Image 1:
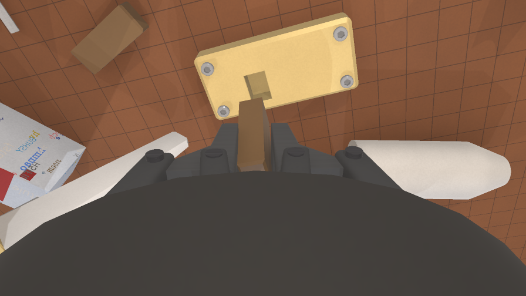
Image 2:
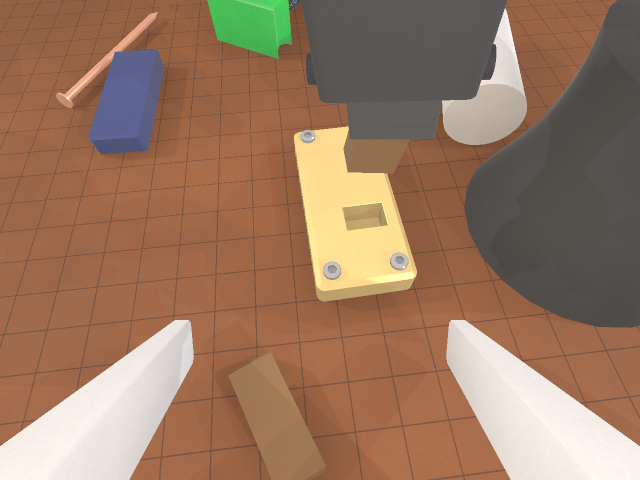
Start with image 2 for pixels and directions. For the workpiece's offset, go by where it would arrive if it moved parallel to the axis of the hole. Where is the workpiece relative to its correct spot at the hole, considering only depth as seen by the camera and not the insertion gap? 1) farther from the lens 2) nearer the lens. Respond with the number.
2
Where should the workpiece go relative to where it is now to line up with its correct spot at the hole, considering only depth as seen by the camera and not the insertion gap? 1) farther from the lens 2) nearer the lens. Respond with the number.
1
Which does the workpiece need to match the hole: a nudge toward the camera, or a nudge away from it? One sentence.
It needs a nudge away from the camera.
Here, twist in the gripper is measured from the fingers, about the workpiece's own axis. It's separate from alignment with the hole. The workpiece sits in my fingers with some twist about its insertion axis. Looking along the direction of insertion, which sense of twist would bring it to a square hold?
Clockwise
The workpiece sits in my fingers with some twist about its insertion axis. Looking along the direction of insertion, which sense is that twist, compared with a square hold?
Counterclockwise
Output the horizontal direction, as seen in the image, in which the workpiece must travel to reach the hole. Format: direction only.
right
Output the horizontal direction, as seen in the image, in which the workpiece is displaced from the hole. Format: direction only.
left
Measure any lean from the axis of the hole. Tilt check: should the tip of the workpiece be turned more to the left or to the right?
right
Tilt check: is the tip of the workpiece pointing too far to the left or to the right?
left
